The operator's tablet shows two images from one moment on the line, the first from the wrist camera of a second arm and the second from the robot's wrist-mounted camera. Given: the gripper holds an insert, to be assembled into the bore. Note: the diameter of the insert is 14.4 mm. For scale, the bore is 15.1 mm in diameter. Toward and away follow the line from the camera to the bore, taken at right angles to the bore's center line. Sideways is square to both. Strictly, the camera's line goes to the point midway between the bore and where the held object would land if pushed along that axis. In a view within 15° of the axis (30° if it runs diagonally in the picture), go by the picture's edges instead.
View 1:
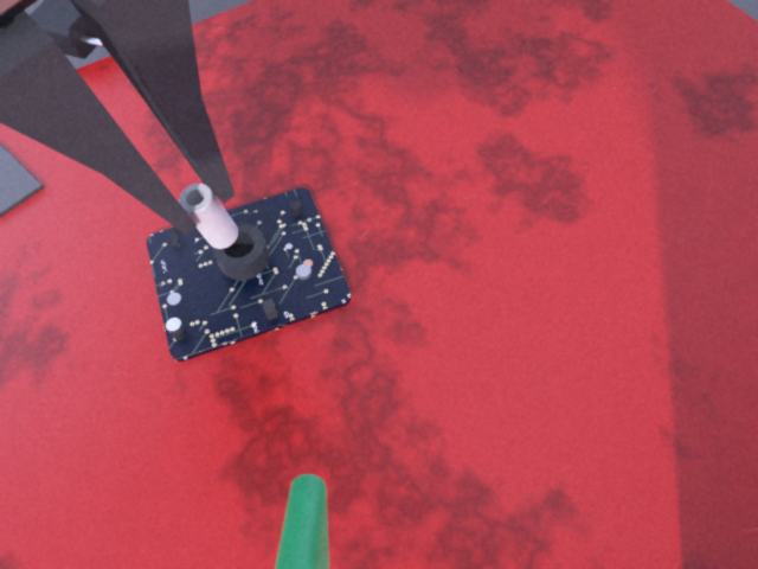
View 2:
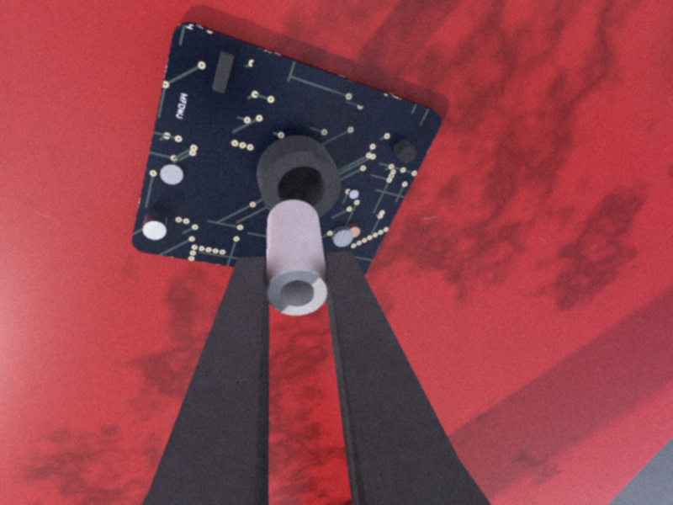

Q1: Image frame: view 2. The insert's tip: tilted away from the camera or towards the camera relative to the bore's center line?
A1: away
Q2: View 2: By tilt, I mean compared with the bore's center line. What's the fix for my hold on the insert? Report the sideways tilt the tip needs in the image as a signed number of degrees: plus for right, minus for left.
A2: -8°
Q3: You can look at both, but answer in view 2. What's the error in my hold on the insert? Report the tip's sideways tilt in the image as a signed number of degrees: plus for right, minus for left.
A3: 8°
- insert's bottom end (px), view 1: [222, 234]
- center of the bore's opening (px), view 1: [238, 244]
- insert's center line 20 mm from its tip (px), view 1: [205, 211]
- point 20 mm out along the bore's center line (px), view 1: [228, 219]
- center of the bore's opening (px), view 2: [301, 188]
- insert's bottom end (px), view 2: [293, 222]
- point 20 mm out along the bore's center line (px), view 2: [315, 223]
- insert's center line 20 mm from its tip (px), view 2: [295, 265]
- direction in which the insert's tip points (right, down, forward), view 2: [-0.10, -0.59, 0.80]
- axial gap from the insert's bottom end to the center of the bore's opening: 15.3 mm
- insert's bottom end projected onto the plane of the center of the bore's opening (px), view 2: [284, 195]
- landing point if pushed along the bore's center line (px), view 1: [231, 253]
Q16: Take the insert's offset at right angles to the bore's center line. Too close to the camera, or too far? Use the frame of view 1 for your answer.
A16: Too close.
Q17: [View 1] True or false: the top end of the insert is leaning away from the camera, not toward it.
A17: False
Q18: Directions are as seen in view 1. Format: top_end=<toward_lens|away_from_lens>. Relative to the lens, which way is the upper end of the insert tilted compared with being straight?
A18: top_end=toward_lens
